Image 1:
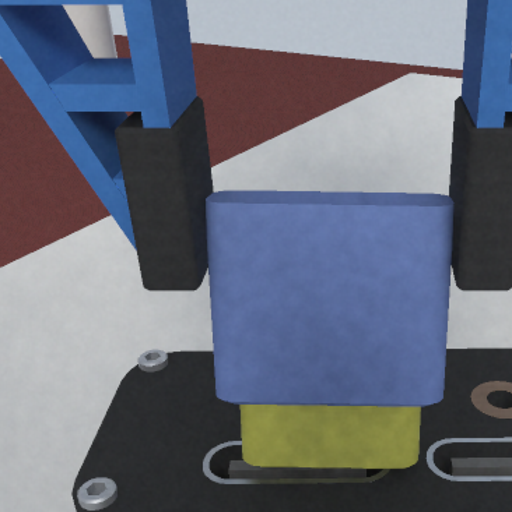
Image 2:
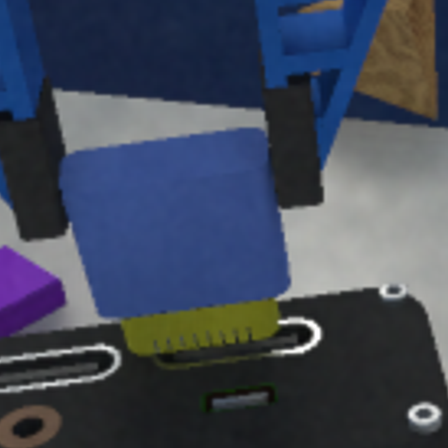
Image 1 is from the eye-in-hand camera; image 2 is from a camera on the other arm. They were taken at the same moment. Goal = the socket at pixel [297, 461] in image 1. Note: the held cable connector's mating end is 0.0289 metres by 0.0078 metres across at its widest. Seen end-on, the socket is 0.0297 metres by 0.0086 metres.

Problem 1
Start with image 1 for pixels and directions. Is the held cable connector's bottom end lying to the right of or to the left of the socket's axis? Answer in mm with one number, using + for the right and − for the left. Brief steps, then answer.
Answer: Leading end at [330, 456], socket at [297, 461]
Gap along the axis ≈ 2.4 mm
Pushed straight in, it lands at [331, 467]
Its miss has a component of 32.8 px to the right
Scale that way ≈ 5.98 px/mm
Offset = 32.8 / 5.98 = 5.5 mm
Final answer: 5.5
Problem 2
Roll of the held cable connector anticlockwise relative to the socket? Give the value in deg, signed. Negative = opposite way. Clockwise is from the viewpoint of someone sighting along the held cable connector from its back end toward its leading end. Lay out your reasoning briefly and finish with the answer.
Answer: Across its leading end, its midline runs from [243, 455] to [417, 457]
Matched to the socket, that would run from [243, 455] to [417, 456]
So it's rolled about 1° clockwise
Final answer: -1
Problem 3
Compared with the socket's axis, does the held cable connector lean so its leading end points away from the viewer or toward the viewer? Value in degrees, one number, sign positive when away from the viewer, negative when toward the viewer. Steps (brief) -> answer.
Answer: If it were straight, the held cable connector would be seen about 48° from end-on
It's seen about 60° from end-on
Its back end leans 60 - 48 = 12° away from the viewer, so its leading end points toward the viewer
Final answer: -12
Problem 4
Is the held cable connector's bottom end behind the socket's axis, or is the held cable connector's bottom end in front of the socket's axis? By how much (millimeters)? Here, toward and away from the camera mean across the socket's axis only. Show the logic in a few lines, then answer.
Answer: Image 1: leading end at [330, 456], socket at [297, 461]
Image 2: leading end at [203, 332], socket at [235, 343]
Let g be the gap along the axis, d the offset away from image 1's camera, and s the offset to the right in image 1
s ≈ 5.5 mm
In image 1 it looks 0.3 mm out along the axis: 0.74 g + 0.67 d - 0.02 s = 0.3
In image 2 it looks 3.1 mm out along the axis: 0.81 g - 0.58 d - 0.01 s = 3.1
Solving: g = 2.4 mm, d = -2.1 mm
Final answer: In front, 2.1 mm
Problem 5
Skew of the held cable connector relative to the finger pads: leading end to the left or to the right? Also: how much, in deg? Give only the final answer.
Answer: Left, 1°
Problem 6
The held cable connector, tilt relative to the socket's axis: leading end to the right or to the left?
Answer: Left
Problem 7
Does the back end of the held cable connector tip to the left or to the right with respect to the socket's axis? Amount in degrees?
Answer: Right, 2°
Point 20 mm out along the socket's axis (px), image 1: [291, 363]
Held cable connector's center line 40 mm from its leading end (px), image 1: [330, 215]
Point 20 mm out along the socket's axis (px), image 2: [220, 254]
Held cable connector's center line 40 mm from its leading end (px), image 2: [166, 171]
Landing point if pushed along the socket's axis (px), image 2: [205, 342]
